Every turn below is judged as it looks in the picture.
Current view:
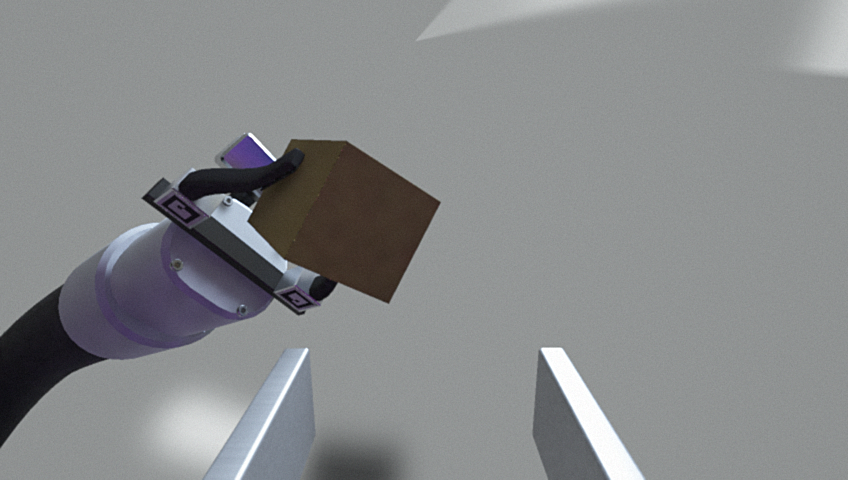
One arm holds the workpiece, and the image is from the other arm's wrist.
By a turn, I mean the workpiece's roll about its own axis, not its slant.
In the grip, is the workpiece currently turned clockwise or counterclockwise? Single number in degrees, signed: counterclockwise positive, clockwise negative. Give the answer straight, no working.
16
